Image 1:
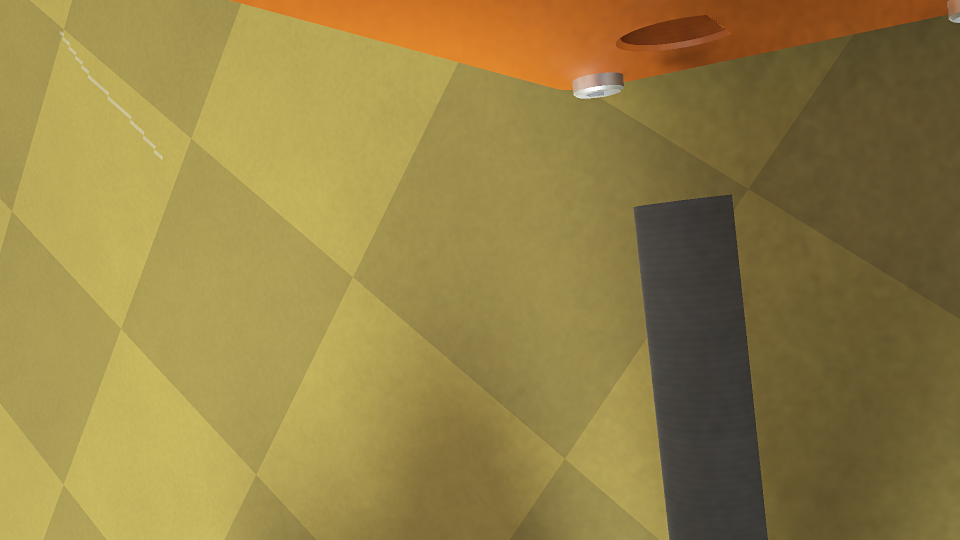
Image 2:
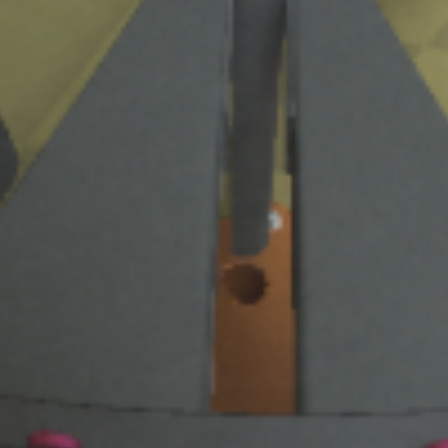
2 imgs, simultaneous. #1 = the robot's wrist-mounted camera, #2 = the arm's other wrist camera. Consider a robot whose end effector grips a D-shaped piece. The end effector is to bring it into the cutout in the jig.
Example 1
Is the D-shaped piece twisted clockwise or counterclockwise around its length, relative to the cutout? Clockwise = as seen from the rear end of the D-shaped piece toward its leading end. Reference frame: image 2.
clockwise
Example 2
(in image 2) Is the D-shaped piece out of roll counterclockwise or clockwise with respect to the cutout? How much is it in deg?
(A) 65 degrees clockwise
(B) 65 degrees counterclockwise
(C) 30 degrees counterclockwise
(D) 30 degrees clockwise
D
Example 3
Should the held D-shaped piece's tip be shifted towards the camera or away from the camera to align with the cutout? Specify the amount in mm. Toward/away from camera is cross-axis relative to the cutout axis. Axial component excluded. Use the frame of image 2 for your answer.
2.8 mm towards
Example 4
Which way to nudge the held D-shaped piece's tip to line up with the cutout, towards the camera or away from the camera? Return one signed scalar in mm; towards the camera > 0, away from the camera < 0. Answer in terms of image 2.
+2.8
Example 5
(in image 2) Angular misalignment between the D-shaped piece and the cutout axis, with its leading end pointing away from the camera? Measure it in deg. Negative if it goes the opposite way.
0
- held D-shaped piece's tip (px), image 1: (687, 200)
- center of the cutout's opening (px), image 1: (680, 34)
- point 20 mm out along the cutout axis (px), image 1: (705, 286)
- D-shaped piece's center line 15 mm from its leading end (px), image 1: (706, 378)
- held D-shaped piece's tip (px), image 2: (244, 237)
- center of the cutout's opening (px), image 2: (242, 282)
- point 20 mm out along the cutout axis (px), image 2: (245, 230)
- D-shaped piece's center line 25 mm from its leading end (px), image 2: (247, 161)
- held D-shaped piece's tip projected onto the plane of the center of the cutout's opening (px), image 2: (243, 270)
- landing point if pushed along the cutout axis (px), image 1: (671, 43)
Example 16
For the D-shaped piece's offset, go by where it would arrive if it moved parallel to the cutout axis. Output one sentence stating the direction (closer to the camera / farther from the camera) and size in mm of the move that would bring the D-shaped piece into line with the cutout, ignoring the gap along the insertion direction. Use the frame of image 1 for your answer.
Move it 2.7 mm closer to the camera.
